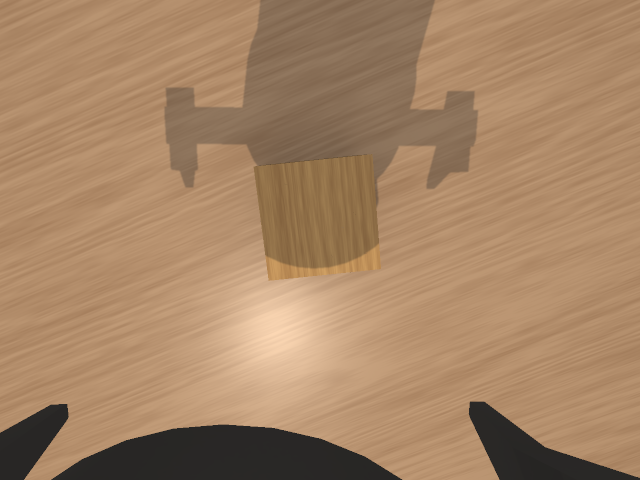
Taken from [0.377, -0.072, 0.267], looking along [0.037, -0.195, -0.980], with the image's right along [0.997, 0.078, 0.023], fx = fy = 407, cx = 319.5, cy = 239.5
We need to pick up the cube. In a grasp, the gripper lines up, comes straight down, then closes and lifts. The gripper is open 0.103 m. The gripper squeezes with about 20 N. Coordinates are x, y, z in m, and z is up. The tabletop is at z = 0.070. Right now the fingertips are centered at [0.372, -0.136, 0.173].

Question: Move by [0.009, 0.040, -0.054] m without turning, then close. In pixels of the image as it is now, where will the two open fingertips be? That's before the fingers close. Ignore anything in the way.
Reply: [173, 223] and [452, 224]

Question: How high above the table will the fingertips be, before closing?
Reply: 0.049 m

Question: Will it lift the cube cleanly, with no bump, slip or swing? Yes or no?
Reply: No
